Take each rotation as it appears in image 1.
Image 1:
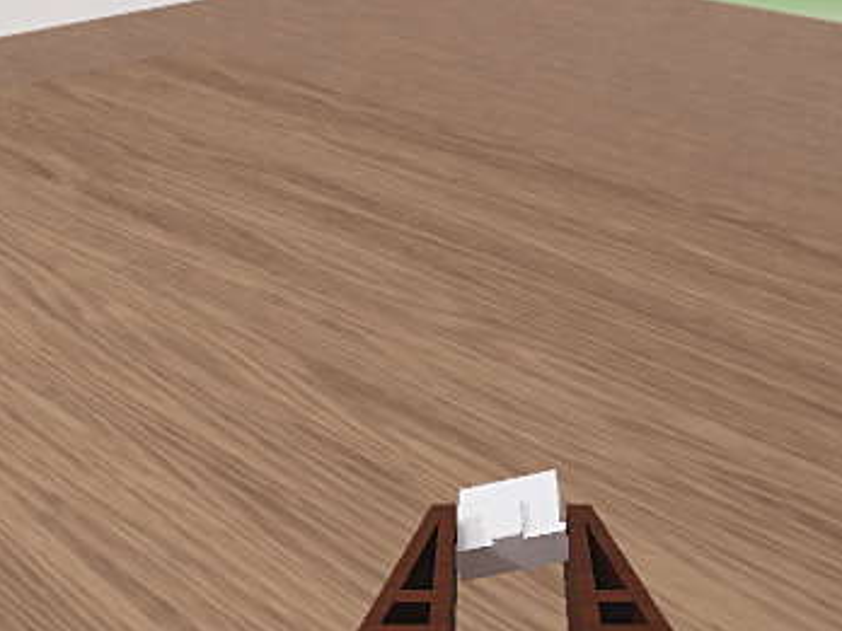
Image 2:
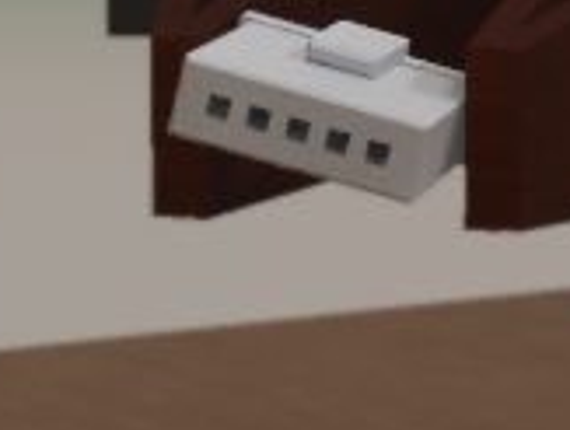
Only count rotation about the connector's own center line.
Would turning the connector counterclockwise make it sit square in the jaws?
No
